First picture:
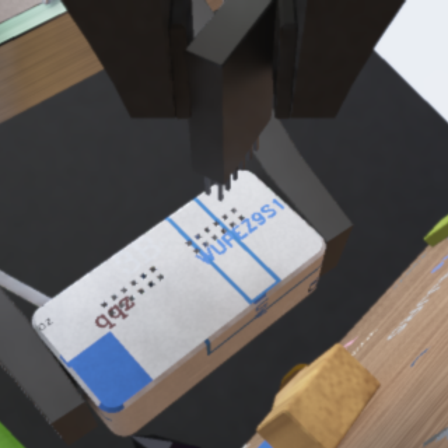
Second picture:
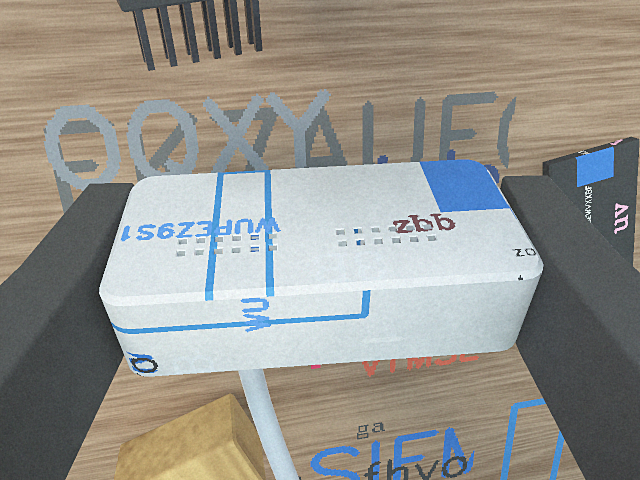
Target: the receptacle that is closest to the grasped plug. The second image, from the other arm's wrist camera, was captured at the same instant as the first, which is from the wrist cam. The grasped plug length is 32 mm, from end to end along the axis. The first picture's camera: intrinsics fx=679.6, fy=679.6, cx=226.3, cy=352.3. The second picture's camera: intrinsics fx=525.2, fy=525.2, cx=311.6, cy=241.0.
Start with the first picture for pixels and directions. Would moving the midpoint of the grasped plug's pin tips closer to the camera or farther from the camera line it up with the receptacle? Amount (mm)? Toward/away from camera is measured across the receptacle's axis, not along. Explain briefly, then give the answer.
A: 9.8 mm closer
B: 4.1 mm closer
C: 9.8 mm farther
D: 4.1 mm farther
The first picture: tip at (232, 171), receptacle at (215, 230)
The second picture: tip at (203, 55), receptacle at (227, 244)
Let g be the gap along the axis, d the offset away from the first picture's camera, and s the offset to the right in the first picture
s ≈ 3.5 mm
In the first picture it looks 10.4 mm out along the axis: 0.56 g + 0.83 d - 0.02 s = 10.4
In the second picture it looks 22.3 mm out along the axis: 0.76 g - 0.43 d + 0.48 s = 22.3
Solving: g = 24.8 mm, d = -4.1 mm
Final answer: D
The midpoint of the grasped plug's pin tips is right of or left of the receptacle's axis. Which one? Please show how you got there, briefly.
Tip at (232, 171), receptacle at (215, 230)
Gap along the axis ≈ 24.7 mm
Pushed straight in, it lands at (232, 246)
Its miss has a component of 16.3 px right
Scale that way ≈ 4.68 px/mm
Offset = 16.3 / 4.68 = 3.5 mm
Final answer: Right
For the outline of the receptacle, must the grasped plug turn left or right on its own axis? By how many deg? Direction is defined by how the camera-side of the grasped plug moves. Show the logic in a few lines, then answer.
Across its tip, its midline runs from (224, 167) to (240, 174)
Matched to the receptacle, that would run from (226, 165) to (238, 176)
So it's rolled about 19° right
Final answer: 19 deg left
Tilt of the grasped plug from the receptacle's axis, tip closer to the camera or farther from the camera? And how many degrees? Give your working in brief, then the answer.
If it were straight, the grasped plug would be seen about 39° from end-on
It's seen about 39° from end-on
Its rear end leans 39 - 39 = 0°
Final answer: 0 deg
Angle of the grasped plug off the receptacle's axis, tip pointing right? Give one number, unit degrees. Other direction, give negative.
0
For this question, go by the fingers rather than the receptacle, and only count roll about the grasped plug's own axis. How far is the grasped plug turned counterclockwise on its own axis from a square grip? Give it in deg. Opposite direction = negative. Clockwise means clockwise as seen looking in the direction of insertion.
-30
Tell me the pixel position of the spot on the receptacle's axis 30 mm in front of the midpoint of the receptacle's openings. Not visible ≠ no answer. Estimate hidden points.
(212, 133)
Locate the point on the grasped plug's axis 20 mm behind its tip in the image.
(232, 86)
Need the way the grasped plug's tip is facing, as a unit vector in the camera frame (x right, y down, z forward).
[0.01, 0.40, 0.92]
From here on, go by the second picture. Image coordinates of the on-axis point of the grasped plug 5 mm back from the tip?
(196, 11)
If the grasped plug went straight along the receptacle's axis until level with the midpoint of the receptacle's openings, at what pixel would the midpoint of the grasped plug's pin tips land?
(228, 220)
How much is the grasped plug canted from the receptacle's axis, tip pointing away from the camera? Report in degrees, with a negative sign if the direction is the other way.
0
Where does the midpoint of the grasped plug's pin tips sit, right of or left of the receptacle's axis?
Right
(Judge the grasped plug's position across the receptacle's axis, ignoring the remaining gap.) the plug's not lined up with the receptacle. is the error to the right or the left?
to the right
